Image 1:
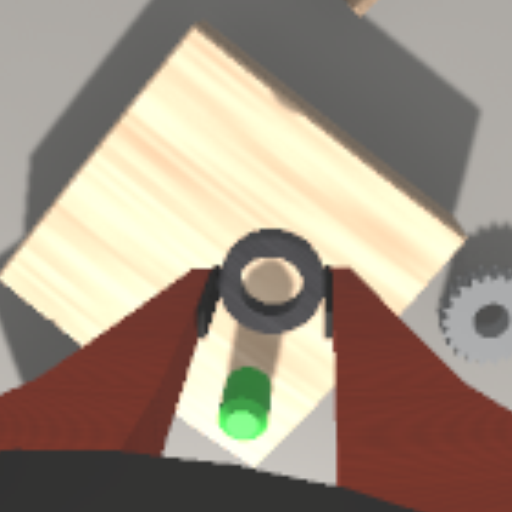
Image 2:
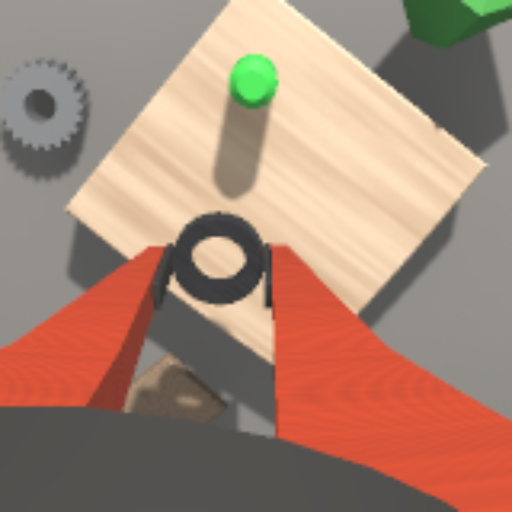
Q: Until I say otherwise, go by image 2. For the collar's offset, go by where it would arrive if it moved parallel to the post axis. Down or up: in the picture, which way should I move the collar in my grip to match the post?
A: up

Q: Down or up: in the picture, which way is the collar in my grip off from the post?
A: down

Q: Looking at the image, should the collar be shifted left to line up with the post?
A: No

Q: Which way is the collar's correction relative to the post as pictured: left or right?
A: Right
